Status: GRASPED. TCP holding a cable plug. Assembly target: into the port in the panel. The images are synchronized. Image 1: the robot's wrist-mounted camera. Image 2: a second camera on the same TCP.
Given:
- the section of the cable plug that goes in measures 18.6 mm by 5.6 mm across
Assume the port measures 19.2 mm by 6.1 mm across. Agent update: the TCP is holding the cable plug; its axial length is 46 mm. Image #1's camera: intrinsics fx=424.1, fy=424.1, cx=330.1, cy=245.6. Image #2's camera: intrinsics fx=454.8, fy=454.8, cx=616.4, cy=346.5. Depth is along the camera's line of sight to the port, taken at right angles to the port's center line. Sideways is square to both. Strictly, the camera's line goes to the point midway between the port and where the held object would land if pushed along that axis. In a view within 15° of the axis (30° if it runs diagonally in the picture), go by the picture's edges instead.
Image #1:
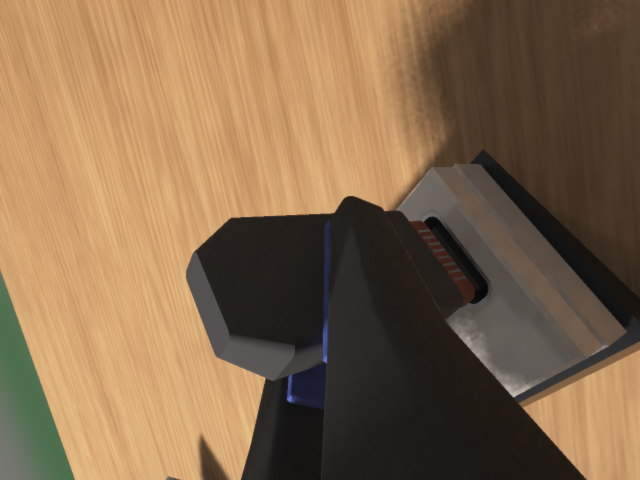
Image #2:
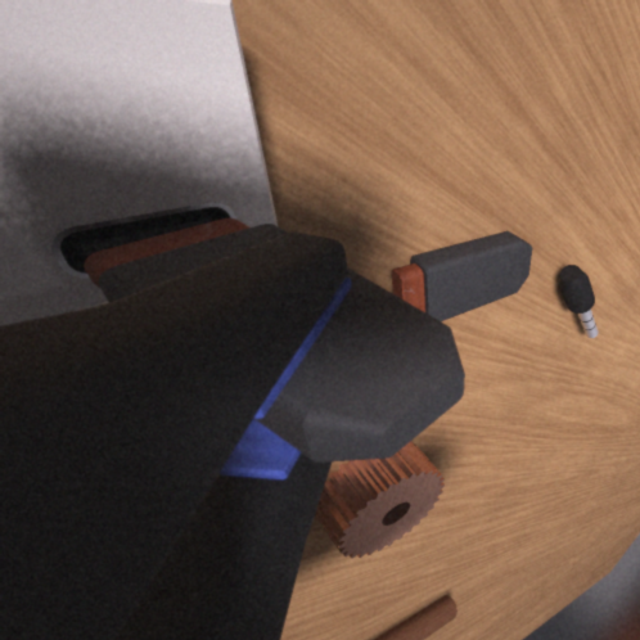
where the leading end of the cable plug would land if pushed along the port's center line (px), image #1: [451, 259]
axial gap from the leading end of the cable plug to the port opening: 4.1 mm
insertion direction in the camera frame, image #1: [0.75, -0.11, 0.65]
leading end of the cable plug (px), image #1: [439, 262]
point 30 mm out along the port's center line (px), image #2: [300, 338]
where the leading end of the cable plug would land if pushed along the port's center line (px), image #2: [156, 237]

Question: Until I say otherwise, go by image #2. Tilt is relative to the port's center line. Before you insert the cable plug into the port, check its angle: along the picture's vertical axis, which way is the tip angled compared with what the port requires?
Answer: Down
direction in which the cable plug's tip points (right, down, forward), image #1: [0.77, -0.08, 0.63]

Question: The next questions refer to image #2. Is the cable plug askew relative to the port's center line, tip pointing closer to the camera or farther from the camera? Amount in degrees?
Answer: 1 deg closer
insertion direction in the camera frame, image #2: [-0.84, -0.48, 0.23]

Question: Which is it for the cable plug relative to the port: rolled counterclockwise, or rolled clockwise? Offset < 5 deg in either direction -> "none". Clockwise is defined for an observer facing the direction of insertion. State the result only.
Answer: none

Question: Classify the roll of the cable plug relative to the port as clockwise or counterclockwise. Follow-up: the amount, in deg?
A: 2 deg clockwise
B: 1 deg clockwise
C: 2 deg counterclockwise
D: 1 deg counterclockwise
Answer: C
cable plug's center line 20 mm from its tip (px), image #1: [362, 275]
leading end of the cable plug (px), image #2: [174, 250]
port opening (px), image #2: [157, 237]
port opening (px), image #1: [451, 258]
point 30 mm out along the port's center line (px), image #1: [336, 285]
